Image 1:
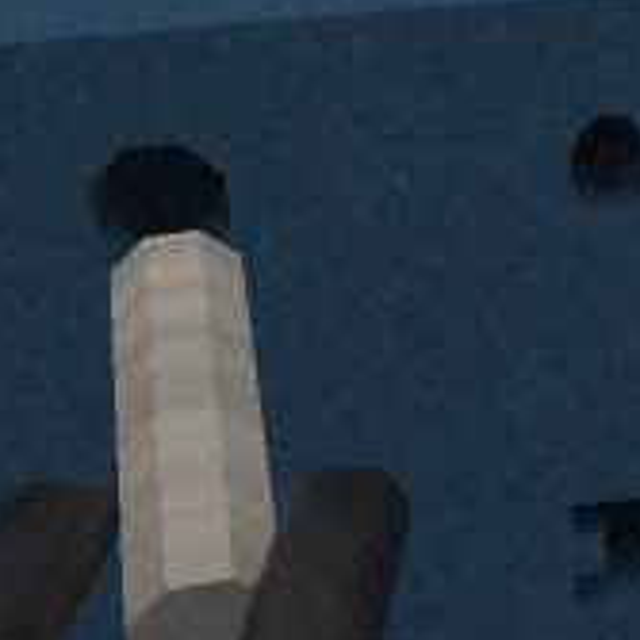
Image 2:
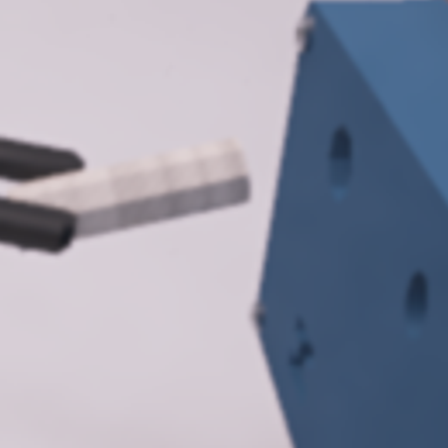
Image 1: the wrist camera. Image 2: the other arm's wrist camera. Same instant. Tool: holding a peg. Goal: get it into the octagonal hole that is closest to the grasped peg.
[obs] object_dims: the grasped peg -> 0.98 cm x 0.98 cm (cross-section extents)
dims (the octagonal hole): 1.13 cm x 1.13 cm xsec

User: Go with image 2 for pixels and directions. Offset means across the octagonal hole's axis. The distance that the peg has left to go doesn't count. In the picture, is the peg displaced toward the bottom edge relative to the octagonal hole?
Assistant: Yes
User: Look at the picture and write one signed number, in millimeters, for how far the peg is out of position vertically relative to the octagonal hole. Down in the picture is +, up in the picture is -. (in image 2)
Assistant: +1.1 mm
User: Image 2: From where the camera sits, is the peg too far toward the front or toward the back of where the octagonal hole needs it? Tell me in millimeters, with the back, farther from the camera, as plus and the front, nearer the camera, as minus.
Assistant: -2.2 mm
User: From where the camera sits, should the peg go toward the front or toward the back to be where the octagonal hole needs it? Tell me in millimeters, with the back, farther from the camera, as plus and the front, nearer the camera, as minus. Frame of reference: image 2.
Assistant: +2.2 mm
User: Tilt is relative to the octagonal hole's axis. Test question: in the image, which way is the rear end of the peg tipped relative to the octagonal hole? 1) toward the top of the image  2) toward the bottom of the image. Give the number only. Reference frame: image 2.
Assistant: 2
